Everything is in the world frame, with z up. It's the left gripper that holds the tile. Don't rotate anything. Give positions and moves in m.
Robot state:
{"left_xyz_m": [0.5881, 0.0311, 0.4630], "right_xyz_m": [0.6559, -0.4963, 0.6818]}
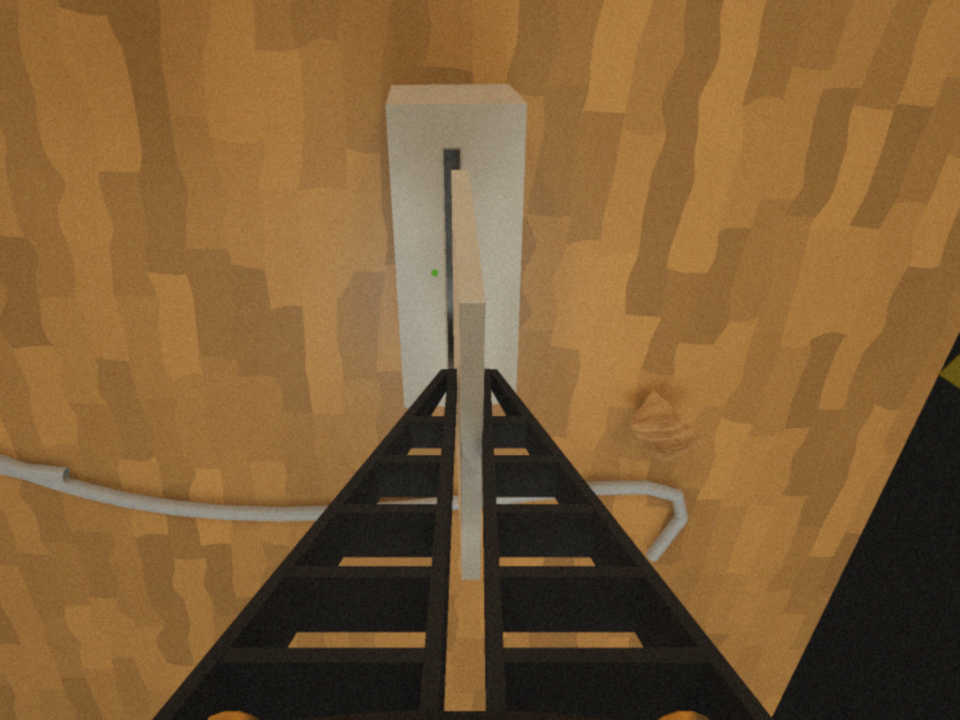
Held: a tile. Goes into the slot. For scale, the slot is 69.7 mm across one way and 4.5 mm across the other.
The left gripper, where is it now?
[0.5881, 0.0311, 0.4630]
